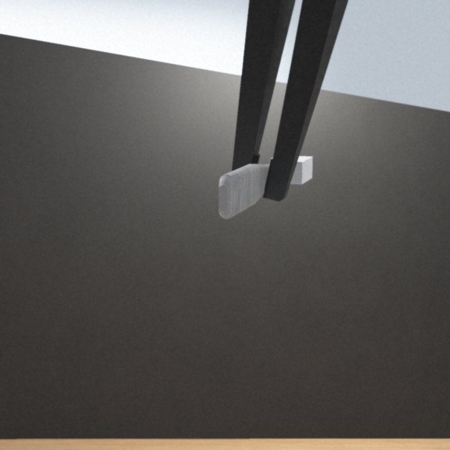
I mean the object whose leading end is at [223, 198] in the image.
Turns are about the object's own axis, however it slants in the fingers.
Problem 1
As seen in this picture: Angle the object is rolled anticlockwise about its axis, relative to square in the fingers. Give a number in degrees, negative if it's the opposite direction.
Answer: 11
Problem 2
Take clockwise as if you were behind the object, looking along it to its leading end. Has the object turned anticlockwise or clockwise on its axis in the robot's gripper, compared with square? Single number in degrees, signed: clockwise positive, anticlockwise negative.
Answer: 11
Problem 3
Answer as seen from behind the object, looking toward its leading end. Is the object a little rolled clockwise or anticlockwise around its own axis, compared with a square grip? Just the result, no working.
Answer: Clockwise
